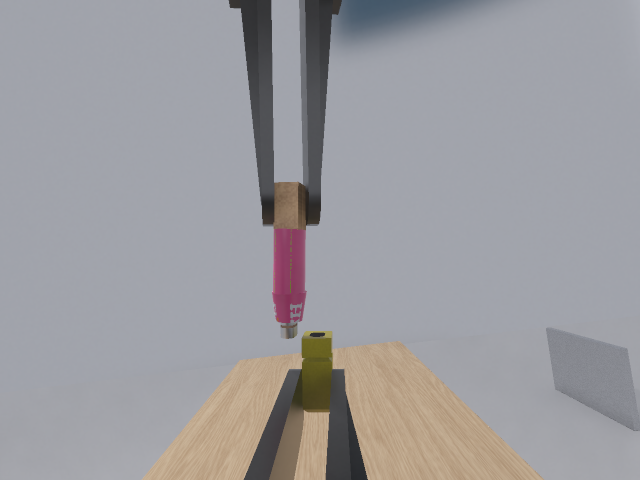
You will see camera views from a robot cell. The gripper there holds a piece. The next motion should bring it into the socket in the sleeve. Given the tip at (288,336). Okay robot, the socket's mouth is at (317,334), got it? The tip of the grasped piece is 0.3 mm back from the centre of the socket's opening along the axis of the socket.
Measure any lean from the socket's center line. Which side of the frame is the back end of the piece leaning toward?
Right

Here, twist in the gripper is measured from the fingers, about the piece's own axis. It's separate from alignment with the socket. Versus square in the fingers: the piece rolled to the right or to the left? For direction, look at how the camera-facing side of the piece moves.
left

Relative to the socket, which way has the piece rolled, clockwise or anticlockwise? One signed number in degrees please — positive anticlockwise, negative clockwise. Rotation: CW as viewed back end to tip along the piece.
-9

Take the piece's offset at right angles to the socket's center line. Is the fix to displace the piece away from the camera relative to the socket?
Yes

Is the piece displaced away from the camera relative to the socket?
No

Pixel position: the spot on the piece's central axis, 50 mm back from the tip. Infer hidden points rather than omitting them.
(290,205)

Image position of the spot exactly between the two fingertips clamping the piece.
(290,225)

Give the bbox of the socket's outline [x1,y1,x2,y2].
[309, 332, 325, 336]

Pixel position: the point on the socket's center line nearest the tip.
(317,333)

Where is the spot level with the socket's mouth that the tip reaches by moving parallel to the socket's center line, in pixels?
(288,337)

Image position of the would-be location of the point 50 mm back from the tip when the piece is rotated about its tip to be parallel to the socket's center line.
(286,206)
